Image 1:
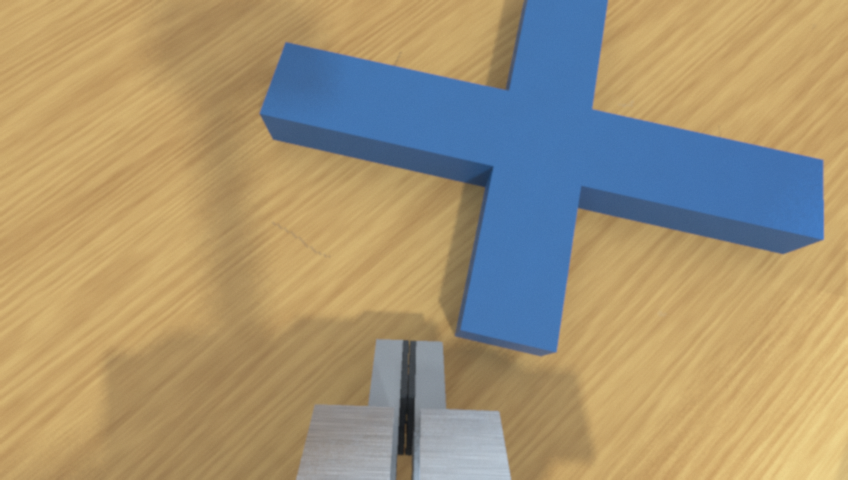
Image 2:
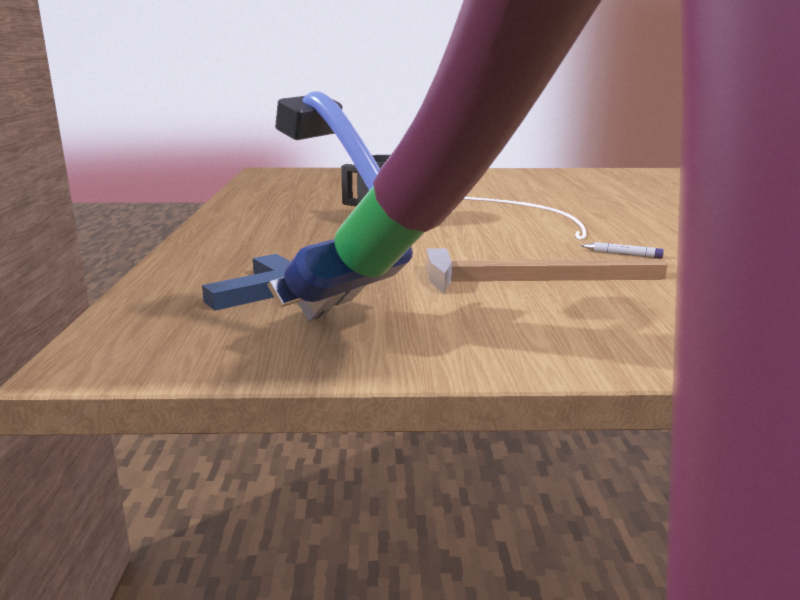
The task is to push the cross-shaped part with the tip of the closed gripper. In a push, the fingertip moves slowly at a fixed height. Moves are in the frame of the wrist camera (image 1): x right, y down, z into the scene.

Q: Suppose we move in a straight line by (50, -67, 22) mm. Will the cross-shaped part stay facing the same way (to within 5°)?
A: No.

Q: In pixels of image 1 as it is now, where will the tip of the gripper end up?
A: (566, 141)

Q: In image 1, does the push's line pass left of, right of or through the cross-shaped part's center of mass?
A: Right of it

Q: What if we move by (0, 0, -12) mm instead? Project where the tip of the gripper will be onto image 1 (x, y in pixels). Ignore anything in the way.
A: (406, 380)

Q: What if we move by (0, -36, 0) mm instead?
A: (408, 236)
